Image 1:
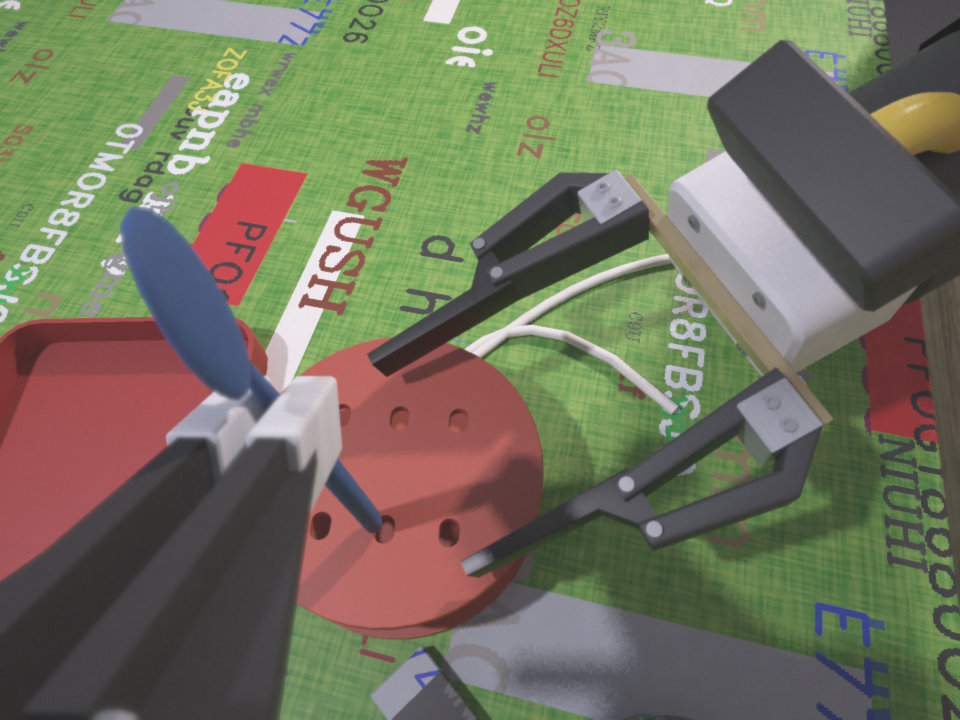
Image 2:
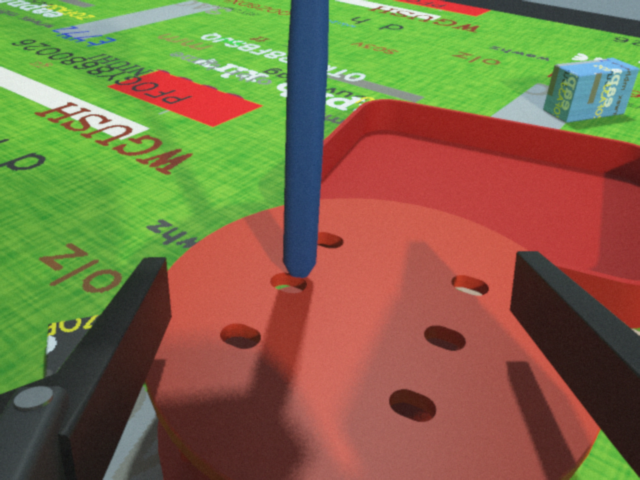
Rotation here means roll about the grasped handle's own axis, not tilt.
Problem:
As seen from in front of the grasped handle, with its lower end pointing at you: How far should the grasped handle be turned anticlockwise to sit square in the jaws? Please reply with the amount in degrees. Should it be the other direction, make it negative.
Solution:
19
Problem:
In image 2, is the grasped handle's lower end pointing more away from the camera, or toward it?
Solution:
Away
